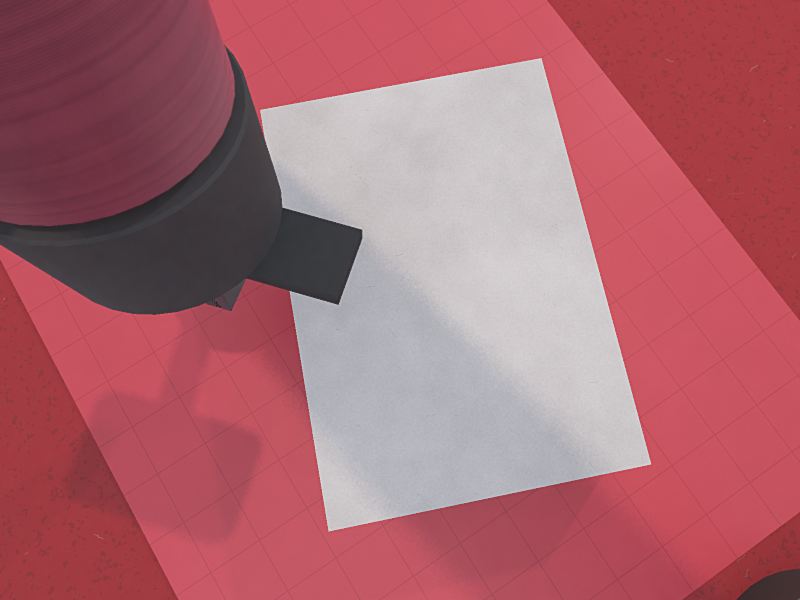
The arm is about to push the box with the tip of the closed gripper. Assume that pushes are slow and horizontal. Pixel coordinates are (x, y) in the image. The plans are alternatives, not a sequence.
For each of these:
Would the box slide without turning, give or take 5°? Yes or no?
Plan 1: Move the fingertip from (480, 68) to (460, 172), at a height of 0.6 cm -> Yes
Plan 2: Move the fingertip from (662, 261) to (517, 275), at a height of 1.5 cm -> Yes
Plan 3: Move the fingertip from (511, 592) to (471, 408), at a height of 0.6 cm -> Yes
